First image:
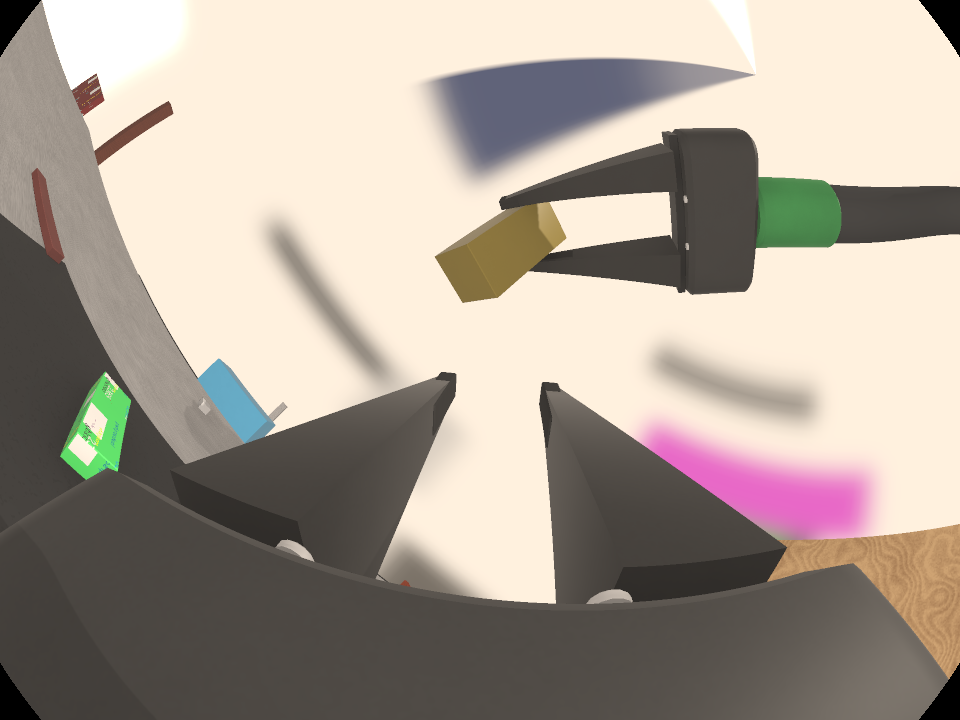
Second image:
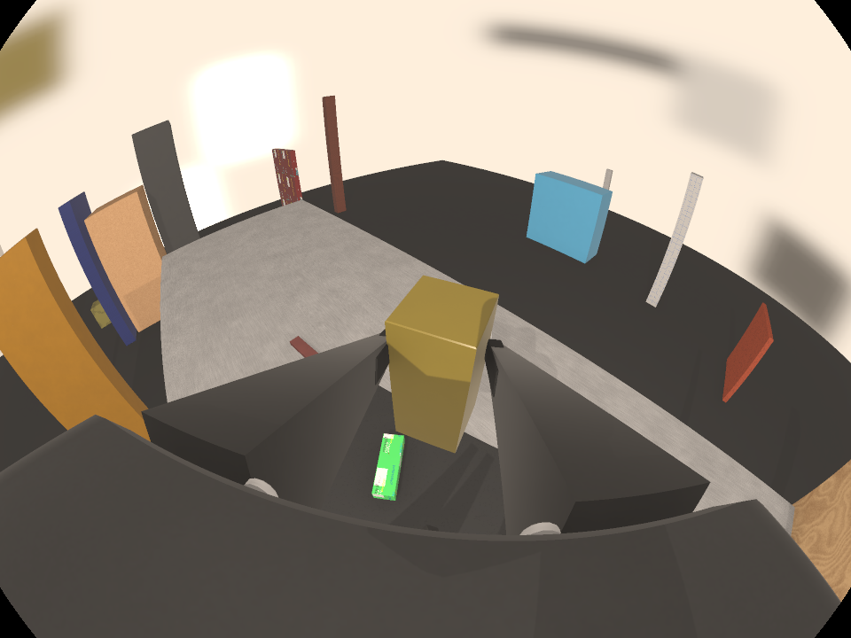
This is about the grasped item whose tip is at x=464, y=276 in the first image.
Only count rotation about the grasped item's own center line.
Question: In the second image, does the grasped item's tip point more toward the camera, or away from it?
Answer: Away
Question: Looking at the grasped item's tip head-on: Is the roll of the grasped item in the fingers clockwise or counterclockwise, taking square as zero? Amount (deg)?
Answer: Counterclockwise, 15.9°
